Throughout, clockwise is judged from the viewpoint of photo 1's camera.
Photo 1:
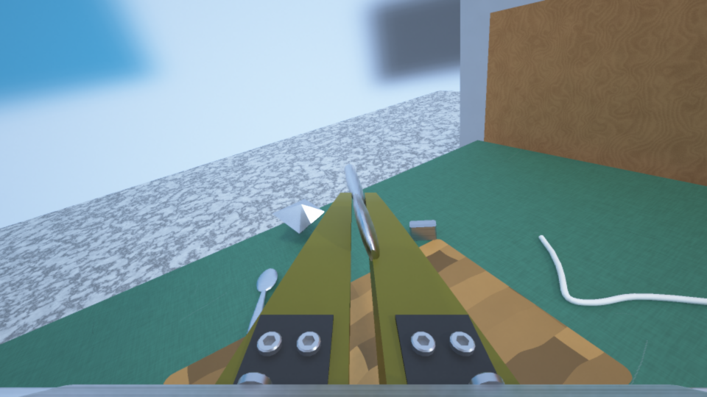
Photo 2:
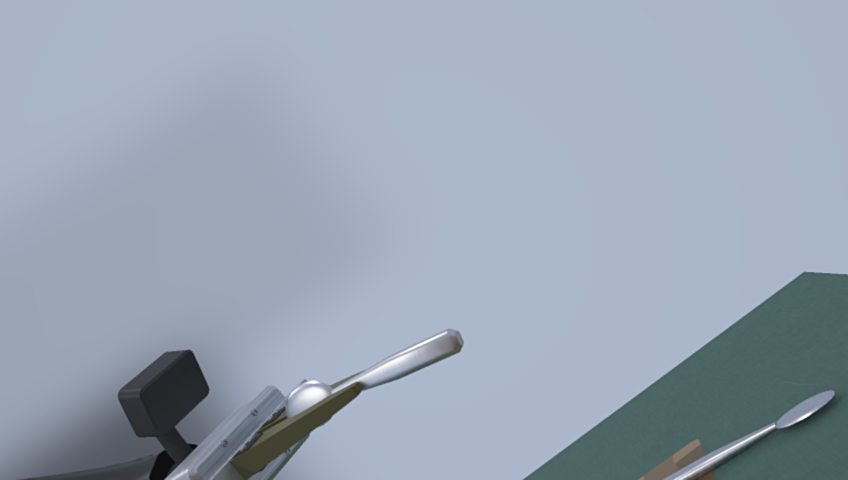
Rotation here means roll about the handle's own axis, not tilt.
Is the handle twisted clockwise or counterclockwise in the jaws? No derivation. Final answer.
Counterclockwise
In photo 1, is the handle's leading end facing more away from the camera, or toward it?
Away
